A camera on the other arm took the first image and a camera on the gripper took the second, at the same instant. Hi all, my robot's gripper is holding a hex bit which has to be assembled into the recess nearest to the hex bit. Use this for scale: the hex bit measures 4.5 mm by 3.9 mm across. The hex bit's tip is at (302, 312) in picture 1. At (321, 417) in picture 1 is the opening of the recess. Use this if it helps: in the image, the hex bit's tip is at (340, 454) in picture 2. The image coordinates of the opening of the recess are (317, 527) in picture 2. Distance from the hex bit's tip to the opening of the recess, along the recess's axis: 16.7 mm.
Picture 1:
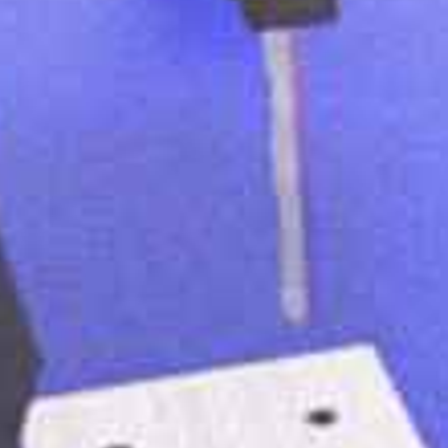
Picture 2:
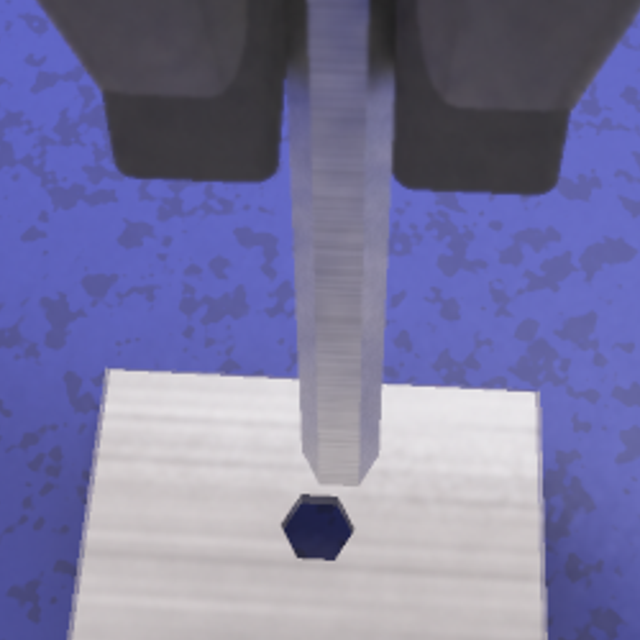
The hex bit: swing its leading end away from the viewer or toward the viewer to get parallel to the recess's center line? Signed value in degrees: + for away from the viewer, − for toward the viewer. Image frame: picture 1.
1
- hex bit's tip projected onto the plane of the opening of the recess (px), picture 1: (309, 425)
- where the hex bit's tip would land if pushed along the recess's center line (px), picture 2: (337, 556)
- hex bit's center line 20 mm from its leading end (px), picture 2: (340, 289)
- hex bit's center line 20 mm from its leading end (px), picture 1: (292, 160)
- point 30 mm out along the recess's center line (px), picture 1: (308, 206)
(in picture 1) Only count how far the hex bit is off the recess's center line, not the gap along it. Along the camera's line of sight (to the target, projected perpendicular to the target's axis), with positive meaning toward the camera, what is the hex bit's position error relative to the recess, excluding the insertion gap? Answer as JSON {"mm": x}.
{"mm": 1.7}
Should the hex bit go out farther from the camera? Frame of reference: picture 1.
Yes
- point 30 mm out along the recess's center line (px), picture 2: (318, 318)
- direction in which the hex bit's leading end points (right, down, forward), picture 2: [0.01, 0.64, 0.77]
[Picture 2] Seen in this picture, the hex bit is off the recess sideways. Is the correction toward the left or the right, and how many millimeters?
Toward the left, 1.3 mm
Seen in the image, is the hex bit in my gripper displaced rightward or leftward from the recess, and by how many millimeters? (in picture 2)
Rightward, 1.3 mm
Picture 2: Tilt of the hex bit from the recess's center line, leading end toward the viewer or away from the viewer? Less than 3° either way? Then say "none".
none
